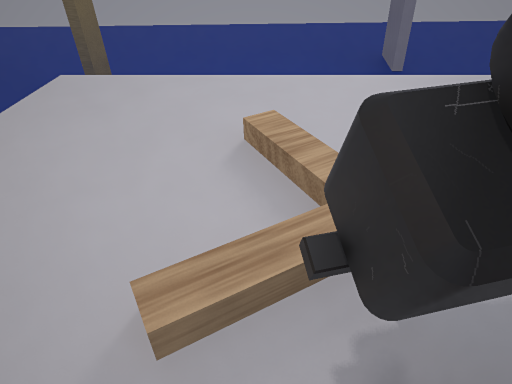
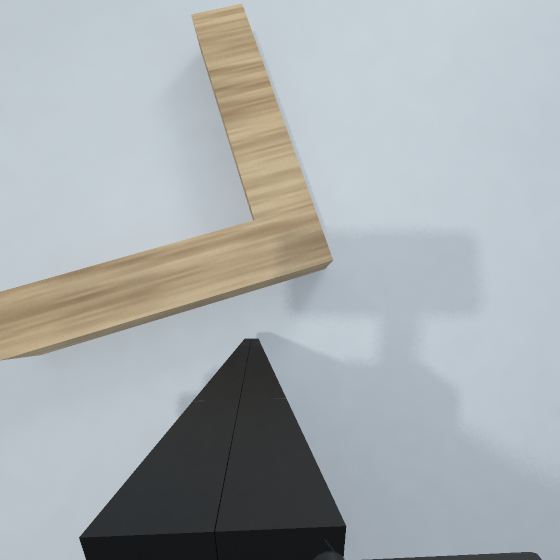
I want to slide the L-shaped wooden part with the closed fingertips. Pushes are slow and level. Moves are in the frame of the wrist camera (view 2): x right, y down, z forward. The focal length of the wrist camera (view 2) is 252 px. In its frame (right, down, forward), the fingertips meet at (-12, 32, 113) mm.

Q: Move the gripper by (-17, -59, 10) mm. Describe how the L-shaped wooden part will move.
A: It slides along with almost no turn.

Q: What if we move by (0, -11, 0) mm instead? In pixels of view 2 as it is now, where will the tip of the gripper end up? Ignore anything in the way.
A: (252, 326)

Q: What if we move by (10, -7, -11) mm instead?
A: (273, 341)
